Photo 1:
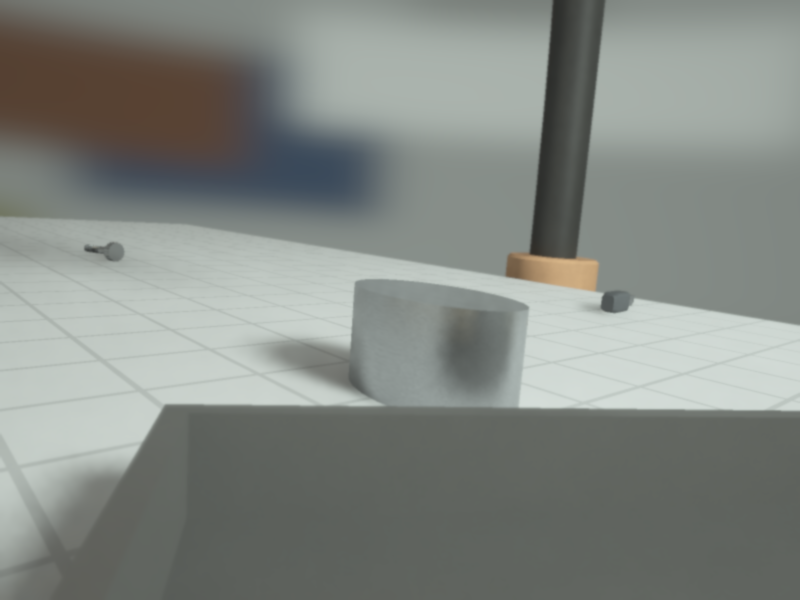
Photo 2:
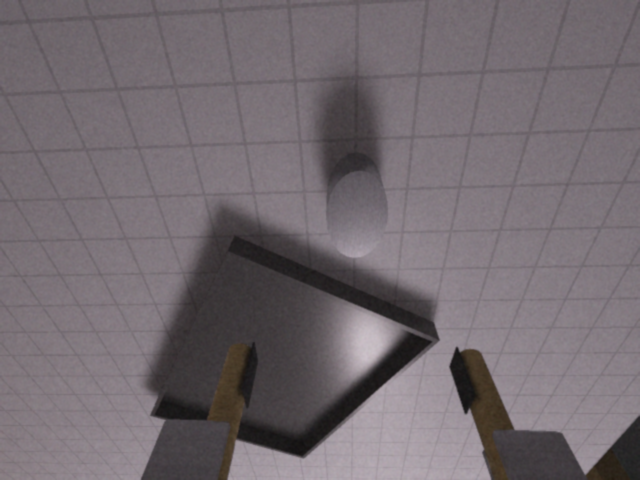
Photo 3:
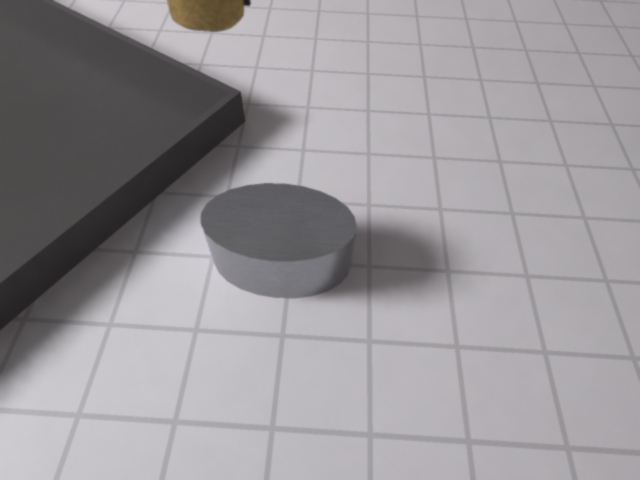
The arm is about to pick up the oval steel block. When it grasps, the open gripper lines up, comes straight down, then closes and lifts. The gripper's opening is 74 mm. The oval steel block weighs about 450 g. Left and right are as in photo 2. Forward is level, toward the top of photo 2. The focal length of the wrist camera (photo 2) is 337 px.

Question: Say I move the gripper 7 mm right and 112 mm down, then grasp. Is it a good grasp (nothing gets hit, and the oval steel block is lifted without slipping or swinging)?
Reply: Yes.

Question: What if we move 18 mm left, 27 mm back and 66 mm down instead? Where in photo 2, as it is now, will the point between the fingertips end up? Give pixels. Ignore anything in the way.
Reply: (315, 288)

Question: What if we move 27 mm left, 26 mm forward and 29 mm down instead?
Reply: (288, 252)

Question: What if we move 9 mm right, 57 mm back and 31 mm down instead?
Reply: (360, 372)

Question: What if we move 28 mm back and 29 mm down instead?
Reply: (347, 340)

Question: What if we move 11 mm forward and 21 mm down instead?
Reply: (352, 293)

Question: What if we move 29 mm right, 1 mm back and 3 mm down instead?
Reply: (428, 350)

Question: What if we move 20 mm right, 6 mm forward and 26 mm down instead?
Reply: (397, 296)

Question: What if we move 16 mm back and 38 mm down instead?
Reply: (347, 309)
